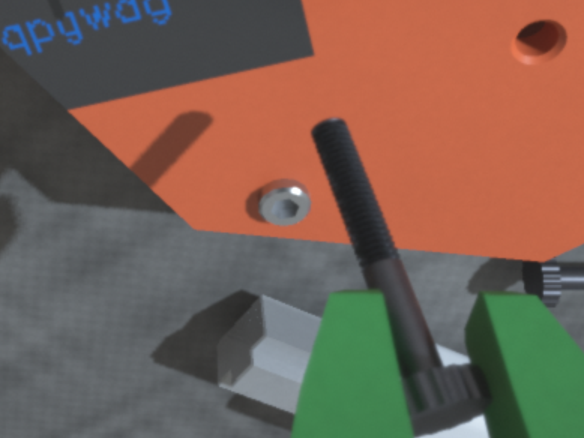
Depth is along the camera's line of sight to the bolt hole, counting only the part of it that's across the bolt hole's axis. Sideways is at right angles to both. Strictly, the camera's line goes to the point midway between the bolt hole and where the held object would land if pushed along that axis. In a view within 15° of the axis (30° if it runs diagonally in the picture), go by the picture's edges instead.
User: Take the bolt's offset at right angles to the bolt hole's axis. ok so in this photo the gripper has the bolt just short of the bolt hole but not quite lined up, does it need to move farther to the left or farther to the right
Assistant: farther to the right
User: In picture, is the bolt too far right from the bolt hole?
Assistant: No
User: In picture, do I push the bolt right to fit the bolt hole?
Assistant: Yes
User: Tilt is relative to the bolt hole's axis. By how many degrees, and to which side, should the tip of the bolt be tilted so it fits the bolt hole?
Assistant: 4° to the right
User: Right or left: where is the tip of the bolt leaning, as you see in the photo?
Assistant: left
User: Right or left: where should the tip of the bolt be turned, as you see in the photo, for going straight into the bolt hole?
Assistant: right
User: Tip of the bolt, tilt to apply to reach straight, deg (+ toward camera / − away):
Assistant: -21°
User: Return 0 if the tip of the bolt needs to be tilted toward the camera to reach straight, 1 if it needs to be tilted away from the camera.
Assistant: 1
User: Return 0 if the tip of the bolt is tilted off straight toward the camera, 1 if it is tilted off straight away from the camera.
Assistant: 0
